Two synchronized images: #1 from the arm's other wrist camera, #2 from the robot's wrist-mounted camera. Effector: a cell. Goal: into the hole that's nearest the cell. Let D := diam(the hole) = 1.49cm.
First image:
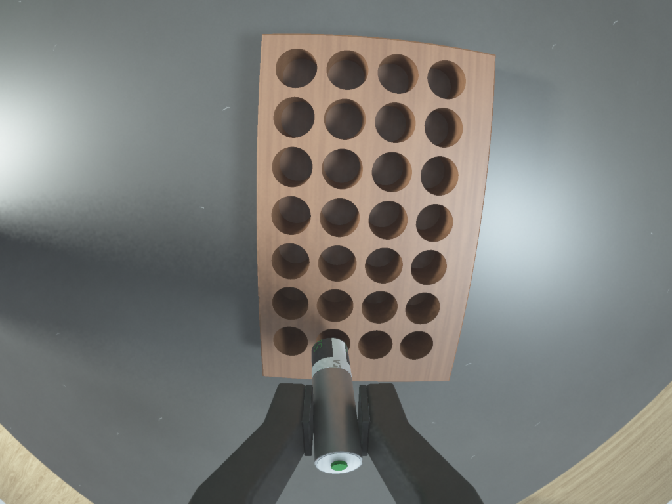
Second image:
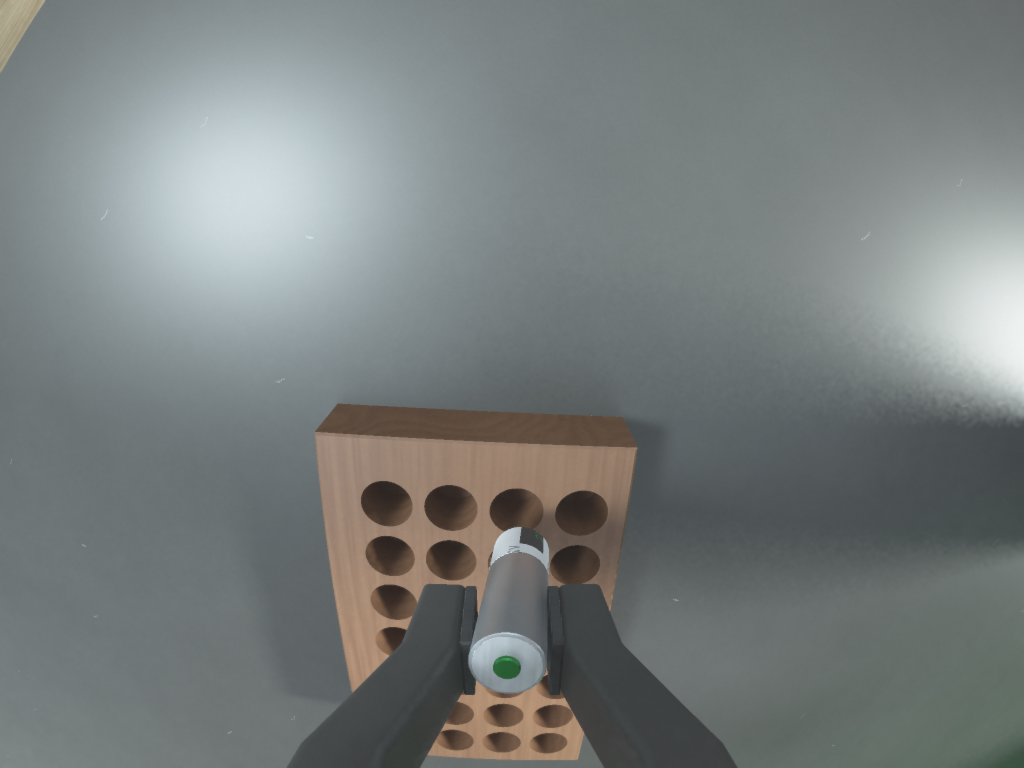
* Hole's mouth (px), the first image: (333, 343)
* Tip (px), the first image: (329, 350)
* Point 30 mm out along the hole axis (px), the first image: (332, 388)
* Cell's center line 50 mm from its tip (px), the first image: (338, 463)
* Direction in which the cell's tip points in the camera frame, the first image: [-0.07, -0.48, 0.88]
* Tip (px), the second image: (521, 551)
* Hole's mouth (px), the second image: (516, 511)
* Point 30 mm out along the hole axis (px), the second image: (517, 578)
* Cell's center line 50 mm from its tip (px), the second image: (507, 665)
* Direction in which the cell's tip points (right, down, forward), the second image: [0.07, -0.14, 0.99]
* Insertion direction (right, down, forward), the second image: [0.00, -0.31, 0.95]
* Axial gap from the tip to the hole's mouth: 12.5 mm
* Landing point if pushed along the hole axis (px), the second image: (520, 525)
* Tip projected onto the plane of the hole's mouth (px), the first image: (330, 334)

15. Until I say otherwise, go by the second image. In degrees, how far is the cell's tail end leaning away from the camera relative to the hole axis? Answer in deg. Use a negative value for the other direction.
-10

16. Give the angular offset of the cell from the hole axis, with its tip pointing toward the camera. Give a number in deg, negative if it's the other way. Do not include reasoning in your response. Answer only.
-10

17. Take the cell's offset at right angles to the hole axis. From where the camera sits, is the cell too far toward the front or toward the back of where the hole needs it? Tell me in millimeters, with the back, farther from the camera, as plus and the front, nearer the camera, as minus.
+4.7 mm

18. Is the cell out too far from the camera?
Yes
